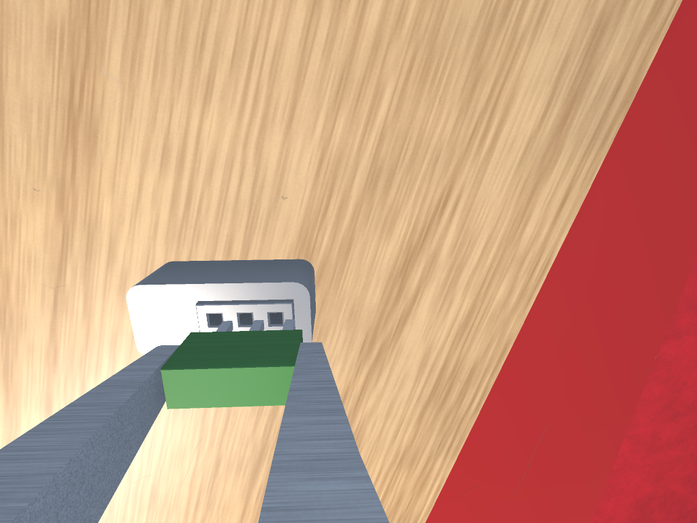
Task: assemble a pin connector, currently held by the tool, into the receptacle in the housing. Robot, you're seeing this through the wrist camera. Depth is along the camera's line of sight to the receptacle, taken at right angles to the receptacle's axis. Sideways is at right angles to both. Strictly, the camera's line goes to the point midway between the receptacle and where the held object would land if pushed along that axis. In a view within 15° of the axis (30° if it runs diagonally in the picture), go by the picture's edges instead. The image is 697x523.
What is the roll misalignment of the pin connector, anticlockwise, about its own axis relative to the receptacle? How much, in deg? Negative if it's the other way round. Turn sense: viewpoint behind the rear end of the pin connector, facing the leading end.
0
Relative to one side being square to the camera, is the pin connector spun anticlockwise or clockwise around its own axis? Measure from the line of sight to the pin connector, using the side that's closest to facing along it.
anticlockwise
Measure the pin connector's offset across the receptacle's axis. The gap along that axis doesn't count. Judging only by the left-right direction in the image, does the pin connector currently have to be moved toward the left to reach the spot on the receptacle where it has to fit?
Yes
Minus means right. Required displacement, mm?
6 mm
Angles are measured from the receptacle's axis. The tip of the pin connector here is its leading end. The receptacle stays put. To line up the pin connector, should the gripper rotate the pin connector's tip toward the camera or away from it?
Rotate the tip 2° toward the camera.
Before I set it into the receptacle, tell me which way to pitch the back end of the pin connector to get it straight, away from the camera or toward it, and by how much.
Away from the camera by 2°
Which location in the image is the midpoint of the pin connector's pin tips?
[259, 324]
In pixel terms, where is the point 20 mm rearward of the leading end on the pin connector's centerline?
[247, 350]
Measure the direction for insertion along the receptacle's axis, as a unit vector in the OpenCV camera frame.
[-0.03, -0.31, 0.95]
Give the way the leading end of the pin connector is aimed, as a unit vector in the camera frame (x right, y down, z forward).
[-0.04, -0.27, 0.96]
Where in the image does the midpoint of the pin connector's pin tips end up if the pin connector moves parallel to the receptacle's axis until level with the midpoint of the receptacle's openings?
[261, 319]
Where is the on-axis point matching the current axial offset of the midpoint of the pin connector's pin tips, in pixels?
[243, 324]
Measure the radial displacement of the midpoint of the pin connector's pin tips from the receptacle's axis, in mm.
6 mm
